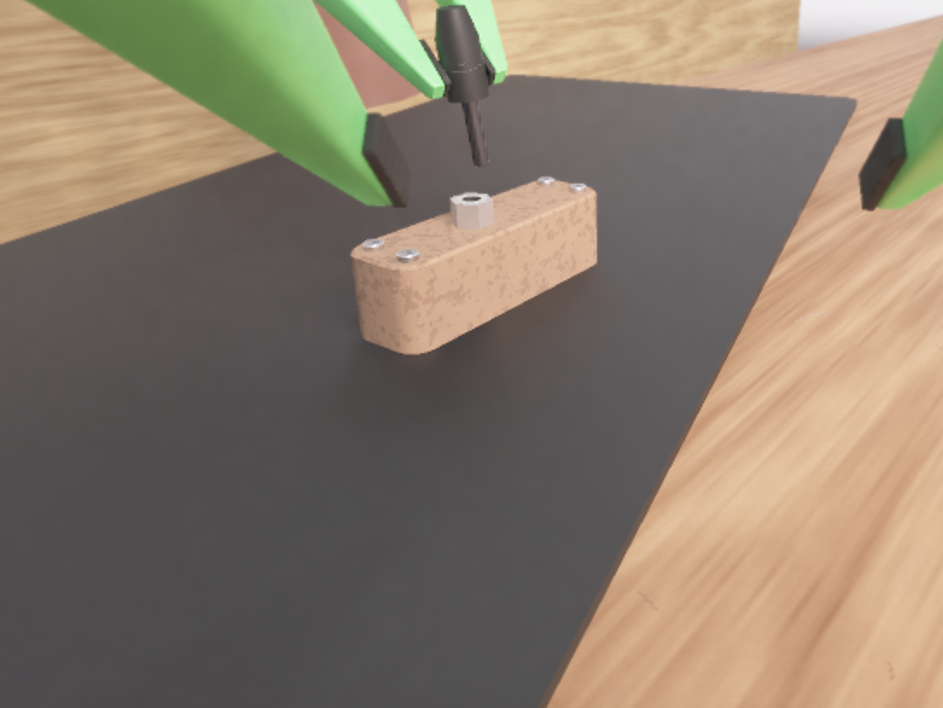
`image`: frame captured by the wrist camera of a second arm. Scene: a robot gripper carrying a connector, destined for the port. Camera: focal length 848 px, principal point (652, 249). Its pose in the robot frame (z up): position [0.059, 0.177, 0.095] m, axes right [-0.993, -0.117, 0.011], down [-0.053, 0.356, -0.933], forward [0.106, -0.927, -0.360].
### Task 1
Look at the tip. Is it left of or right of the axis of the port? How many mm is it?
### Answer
Right, 3.2 mm
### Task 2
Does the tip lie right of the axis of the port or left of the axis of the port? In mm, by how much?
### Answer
Right, 3.2 mm
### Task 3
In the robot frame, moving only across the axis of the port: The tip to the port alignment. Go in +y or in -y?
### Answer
+y
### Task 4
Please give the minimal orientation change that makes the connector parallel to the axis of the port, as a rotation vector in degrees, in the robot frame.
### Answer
[5, -6, 0]
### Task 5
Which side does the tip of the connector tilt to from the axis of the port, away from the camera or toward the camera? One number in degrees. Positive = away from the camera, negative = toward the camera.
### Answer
3
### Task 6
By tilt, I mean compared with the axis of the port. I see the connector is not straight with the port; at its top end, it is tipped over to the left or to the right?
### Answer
It is tipped to the left.
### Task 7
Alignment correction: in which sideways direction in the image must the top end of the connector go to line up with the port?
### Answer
Right
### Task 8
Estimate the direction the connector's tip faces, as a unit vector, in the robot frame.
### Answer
[-0.10, -0.09, -0.99]
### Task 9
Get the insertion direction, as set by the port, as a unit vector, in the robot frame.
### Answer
[0.00, 0.00, -1.00]
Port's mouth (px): (471, 198)
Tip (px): (482, 165)
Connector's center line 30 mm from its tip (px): (459, 48)
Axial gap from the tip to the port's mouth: 8.3 mm
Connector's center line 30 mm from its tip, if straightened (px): (474, 46)
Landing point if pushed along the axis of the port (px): (484, 196)
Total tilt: 8 degrees
